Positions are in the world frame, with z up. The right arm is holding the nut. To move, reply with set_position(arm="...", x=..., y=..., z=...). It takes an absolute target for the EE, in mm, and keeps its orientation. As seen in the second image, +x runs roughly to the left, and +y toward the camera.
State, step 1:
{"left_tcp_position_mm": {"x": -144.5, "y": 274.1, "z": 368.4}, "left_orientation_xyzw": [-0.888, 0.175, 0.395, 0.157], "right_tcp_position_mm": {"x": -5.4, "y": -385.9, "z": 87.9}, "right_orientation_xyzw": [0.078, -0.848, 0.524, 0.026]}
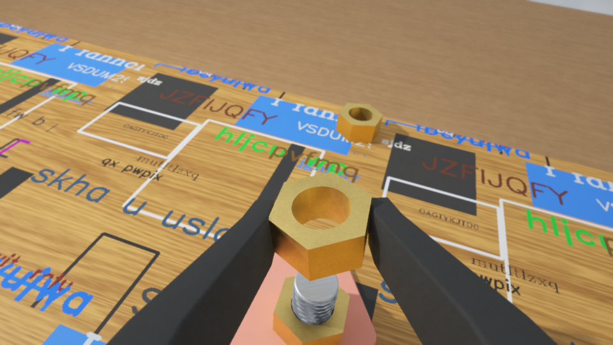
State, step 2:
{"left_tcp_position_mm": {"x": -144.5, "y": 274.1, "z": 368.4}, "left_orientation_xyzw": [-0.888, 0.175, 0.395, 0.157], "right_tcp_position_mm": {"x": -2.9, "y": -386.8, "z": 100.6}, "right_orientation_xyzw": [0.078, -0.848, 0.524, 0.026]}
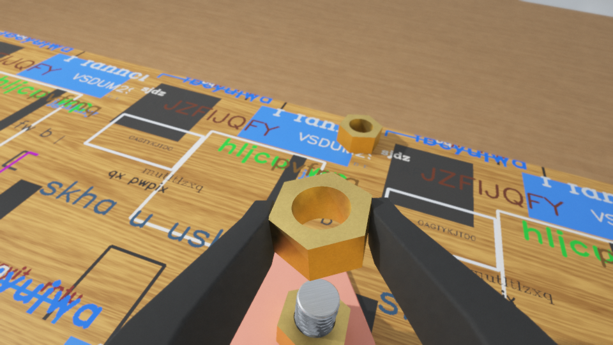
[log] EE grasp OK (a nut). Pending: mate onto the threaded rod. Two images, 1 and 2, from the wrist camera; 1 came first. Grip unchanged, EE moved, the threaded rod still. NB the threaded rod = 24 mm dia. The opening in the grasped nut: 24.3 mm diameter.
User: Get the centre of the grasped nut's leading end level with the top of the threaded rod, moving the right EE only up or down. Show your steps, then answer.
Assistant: Now at {"x": -2.9, "y": -386.8, "z": 100.6}
Move by {"x": 0.0, "y": 0.0, "z": -50.9}
x: -2.9 + 0.0 = -2.9
y: -386.8 + 0.0 = -386.8
z: 100.6 - 50.9 = 49.7
Answer: set_position(arm="right", x=-2.9, y=-386.8, z=49.7)

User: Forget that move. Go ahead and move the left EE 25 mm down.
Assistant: set_position(arm="left", x=-144.5, y=274.1, z=343.4)
